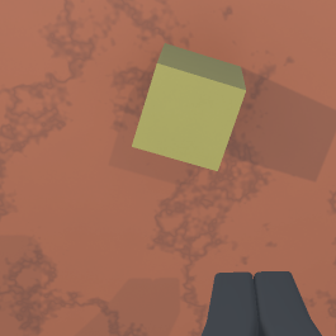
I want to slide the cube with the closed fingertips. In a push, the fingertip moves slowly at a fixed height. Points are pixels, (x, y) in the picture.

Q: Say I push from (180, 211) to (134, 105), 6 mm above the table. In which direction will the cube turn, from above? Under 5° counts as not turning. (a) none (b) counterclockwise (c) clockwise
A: c
